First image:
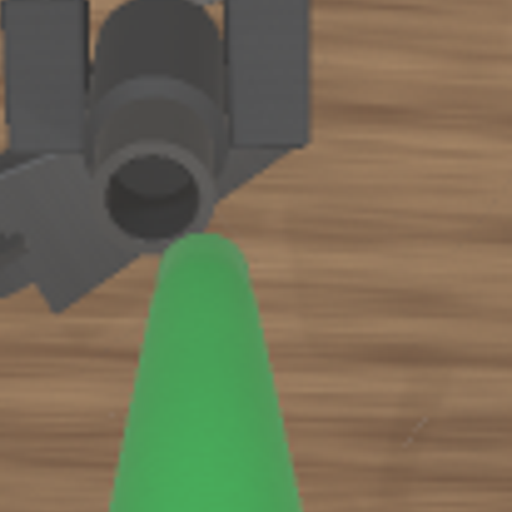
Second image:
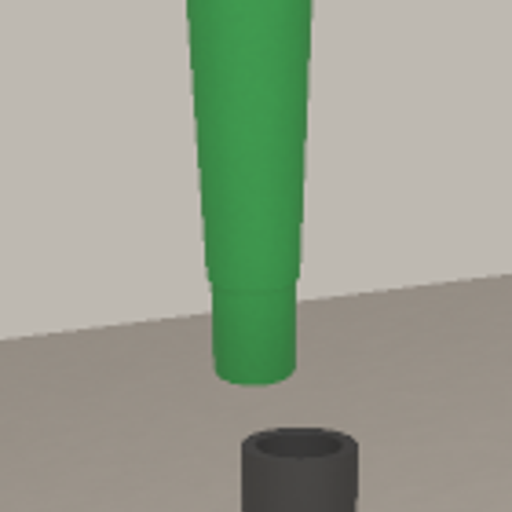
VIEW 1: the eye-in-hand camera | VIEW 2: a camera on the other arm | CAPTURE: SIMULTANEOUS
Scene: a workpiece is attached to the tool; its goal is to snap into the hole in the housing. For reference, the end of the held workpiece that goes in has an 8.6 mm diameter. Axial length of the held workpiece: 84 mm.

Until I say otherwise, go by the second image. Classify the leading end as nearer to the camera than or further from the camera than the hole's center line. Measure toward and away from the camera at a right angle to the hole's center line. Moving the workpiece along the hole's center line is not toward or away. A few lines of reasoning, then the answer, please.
The second image: leading end at (254, 370), hole at (299, 444)
The first image: leading end at (203, 275), hole at (152, 199)
Let g be the gap along the axis, d the offset away from the second image's camera, and s the offset to the right in the second image
s ≈ -4.6 mm
In the second image it looks 7.7 mm out along the axis: 0.95 g + 0.3 d = 7.7
In the first image it looks 6.8 mm out along the axis: 0.42 g + 0.91 d + 0.08 s = 6.8
Solving: g = 6.6 mm, d = 4.8 mm
Final answer: further
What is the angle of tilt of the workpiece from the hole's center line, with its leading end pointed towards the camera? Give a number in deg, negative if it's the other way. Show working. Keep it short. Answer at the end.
If it were straight, the workpiece would be seen about 75° from end-on
It's seen about 67° from end-on
Its rear end leans 75 - 67 = 8° nearer to the camera, so its leading end points further from the camera
Final answer: -8
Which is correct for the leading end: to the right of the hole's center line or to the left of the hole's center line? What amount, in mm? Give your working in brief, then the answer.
Leading end at (254, 370), hole at (299, 444)
Gap along the axis ≈ 6.5 mm
Pushed straight in, it lands at (255, 430)
Its miss has a component of 44.4 px to the left
Scale that way ≈ 9.56 px/mm
Offset = 44.4 / 9.56 = 4.6 mm
Final answer: left, 4.6 mm
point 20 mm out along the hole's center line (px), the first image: (148, 296)
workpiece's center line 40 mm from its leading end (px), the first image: (204, 453)
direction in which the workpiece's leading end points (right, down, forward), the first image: [0.04, -0.35, 0.93]
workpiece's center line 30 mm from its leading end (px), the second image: (250, 79)
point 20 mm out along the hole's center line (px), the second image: (299, 250)
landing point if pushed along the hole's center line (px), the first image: (203, 244)
